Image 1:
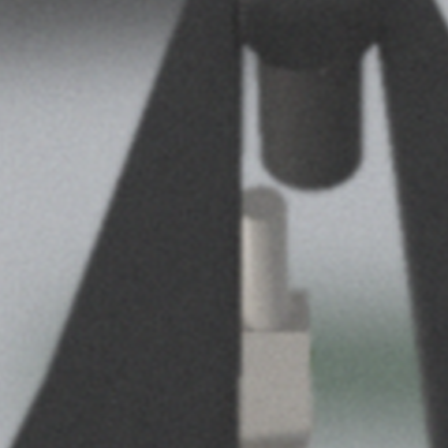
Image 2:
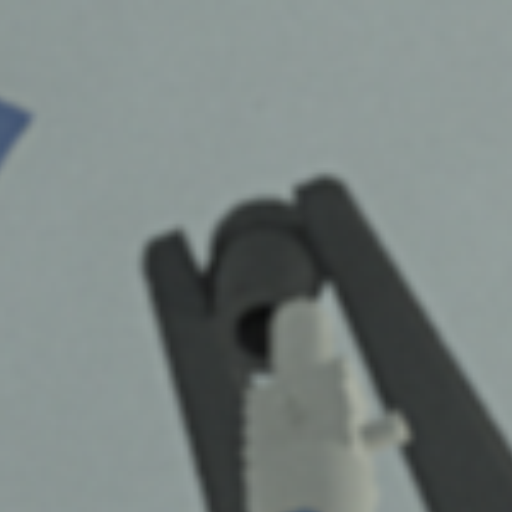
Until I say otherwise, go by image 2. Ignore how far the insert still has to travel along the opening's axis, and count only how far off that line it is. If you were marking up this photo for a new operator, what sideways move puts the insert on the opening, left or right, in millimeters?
Left, 3.8 mm
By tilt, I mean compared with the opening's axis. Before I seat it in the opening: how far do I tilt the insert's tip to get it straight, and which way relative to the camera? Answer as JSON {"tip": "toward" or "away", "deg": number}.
{"tip": "away", "deg": 3.8}
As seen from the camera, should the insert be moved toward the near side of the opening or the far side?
far
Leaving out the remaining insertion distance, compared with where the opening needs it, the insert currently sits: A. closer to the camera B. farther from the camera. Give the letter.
A
